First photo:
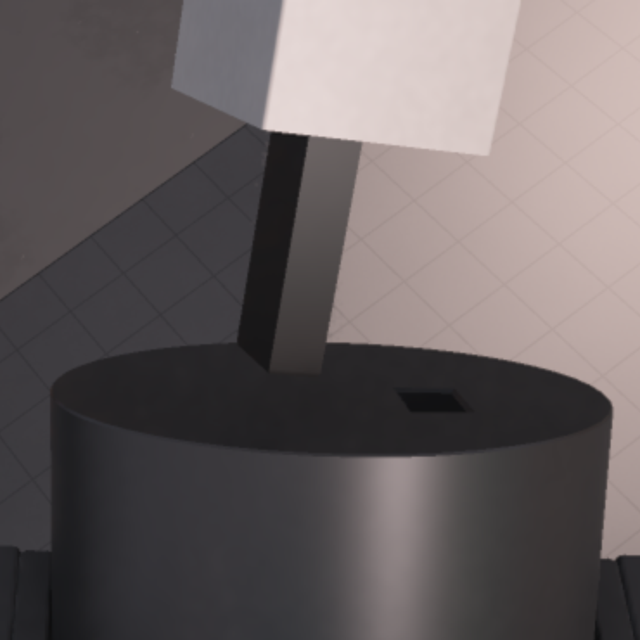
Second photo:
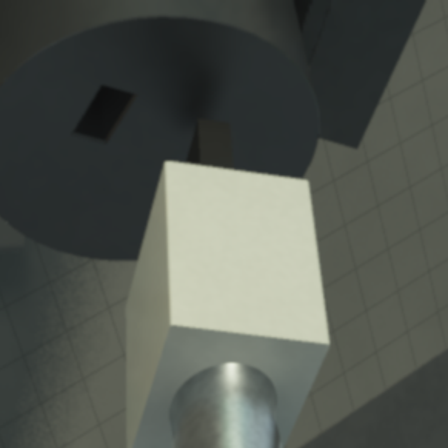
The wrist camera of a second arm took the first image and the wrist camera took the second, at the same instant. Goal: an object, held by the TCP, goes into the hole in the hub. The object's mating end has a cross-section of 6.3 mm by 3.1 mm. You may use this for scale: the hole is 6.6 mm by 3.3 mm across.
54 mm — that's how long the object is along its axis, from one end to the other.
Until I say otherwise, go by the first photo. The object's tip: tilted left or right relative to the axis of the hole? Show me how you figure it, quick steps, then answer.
Tip at (276, 360)
20 mm back along its center line: (337, 7)
If it were straight, that would be at (287, 3)
The difference has a component of 50.8 px right
At about 18.36 px/mm, that's 50.8 / 18.36 = 2.8 mm
Its back end leans asin(2.8 / 20) = 8° that way, so its tip points left
So: left
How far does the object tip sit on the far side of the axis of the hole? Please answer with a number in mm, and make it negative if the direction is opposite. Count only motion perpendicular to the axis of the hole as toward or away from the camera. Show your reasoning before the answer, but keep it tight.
The first photo: tip at (276, 360), hole at (432, 399)
The second photo: tip at (206, 145), hole at (103, 115)
Let g be the gap along the axis, d the offset away from the first photo's camera, and s the offset to the right in the first photo
s ≈ -9.2 mm
In the first photo it looks 1.8 mm out along the axis: 0.98 g + 0.2 d + 0.01 s = 1.8
In the second photo it looks 9.4 mm across the axis (right is positive): -0.6 d - 0.8 s = 9.4
Solving: g = 2.6 mm, d = -3.4 mm
So: -3.4
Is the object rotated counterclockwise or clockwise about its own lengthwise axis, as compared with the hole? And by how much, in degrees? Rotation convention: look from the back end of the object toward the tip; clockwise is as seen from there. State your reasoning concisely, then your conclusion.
Across its tip, its midline runs from (251, 359) to (301, 362)
Matched to the hole, that would run from (250, 357) to (302, 364)
So it's rolled about 15° counterclockwise
So: counterclockwise, 15°
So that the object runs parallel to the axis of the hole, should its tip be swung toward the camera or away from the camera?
toward
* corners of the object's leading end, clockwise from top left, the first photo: (236, 344), (284, 348), (319, 378), (268, 374)
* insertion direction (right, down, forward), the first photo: [-0.01, 0.97, 0.25]
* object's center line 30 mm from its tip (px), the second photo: (221, 384)
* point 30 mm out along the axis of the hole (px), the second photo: (134, 376)
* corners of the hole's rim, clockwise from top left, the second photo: (102, 86), (134, 95), (104, 142), (73, 134)
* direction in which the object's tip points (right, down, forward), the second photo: [0.01, -0.78, 0.63]
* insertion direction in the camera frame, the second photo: [-0.09, -0.84, 0.53]
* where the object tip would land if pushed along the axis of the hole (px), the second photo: (202, 124)
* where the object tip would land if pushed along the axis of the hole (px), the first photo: (275, 405)
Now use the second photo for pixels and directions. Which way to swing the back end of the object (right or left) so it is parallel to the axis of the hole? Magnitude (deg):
right, 4°
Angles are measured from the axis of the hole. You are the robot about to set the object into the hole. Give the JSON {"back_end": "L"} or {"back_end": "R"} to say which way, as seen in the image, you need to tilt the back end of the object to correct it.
{"back_end": "R"}
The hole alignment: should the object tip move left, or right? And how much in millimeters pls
left, 9.2 mm
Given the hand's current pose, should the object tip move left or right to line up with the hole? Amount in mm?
left, 9.2 mm
